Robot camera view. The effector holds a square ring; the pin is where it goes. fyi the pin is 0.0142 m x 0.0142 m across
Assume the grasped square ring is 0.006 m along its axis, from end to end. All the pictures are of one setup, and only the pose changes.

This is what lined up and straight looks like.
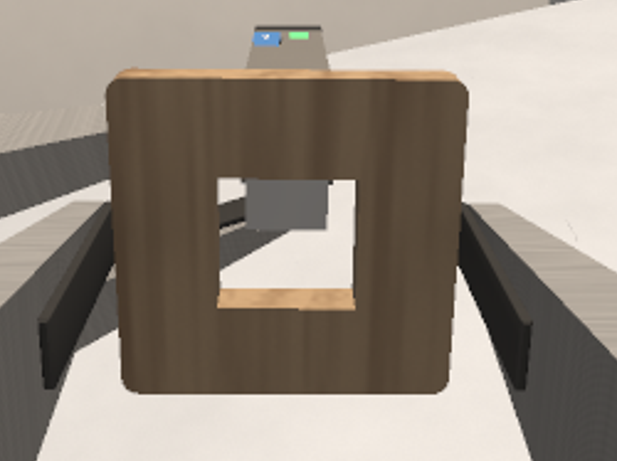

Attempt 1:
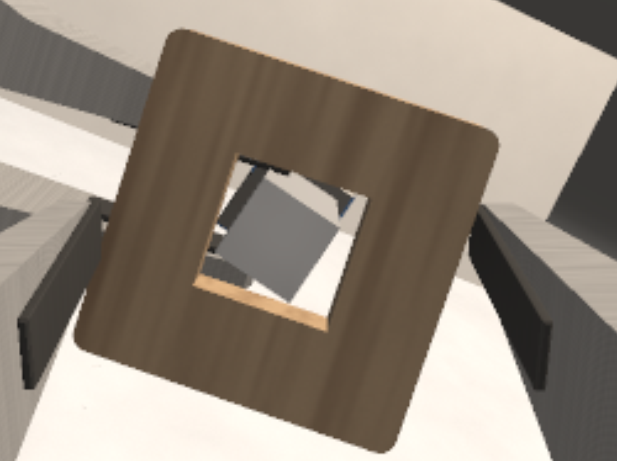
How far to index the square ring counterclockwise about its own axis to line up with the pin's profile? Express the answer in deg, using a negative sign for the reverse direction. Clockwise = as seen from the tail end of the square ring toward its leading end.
-15
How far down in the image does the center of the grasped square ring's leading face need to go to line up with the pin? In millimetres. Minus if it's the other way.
2
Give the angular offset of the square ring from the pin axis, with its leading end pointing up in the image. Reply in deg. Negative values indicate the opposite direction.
3
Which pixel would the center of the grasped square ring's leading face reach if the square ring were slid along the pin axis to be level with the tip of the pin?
(284, 230)
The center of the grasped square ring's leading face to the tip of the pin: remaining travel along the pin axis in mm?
Hard to tell when looking along the axis: about 0 to 5 mm. A look from the side would help.

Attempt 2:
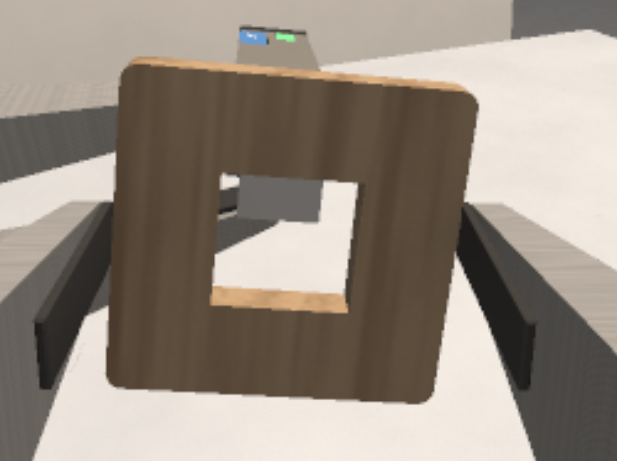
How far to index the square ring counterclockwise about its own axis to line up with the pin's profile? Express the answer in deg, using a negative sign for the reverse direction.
0
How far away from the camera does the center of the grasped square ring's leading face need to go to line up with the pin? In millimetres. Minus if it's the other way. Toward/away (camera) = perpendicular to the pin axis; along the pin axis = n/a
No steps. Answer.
-3
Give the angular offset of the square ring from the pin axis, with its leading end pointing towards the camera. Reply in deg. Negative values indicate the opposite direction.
0
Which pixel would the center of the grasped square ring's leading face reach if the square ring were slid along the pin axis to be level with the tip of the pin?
(282, 197)
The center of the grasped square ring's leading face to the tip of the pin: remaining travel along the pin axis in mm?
13 mm

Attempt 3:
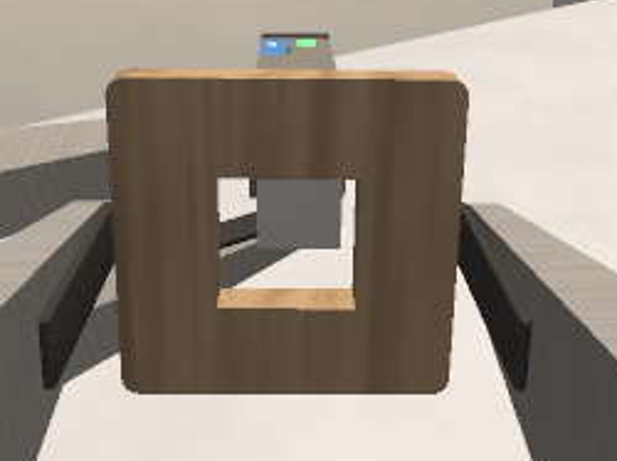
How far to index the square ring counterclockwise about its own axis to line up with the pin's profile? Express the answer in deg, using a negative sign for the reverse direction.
0
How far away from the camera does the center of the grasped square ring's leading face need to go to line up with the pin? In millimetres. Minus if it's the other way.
2
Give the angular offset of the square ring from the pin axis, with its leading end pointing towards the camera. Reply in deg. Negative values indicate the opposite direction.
0
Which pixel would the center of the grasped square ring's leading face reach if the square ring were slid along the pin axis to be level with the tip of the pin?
(286, 201)
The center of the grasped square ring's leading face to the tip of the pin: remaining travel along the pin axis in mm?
10 mm

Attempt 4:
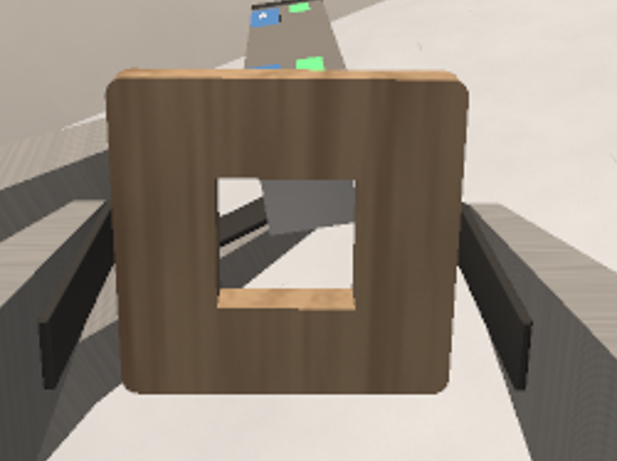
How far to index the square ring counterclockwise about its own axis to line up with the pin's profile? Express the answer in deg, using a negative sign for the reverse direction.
9
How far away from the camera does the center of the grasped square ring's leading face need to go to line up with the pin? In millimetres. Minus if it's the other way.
-6
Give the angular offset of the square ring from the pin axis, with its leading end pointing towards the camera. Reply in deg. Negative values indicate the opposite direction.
-2
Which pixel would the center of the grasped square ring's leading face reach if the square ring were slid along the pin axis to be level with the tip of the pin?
(286, 223)
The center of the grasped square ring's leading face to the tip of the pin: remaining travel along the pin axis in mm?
2 mm
